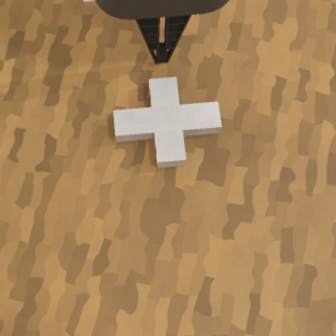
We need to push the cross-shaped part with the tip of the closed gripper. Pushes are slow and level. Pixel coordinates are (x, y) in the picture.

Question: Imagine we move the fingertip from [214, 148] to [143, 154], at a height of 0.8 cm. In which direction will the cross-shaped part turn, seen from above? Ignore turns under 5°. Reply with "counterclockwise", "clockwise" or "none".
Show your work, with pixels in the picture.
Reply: In the picture, it goes mostly left.
The center of mass is at [167, 121].
The push's line passes below the center of mass.
Pushing left, below the center of mass, turns it clockwise.
Answer: clockwise
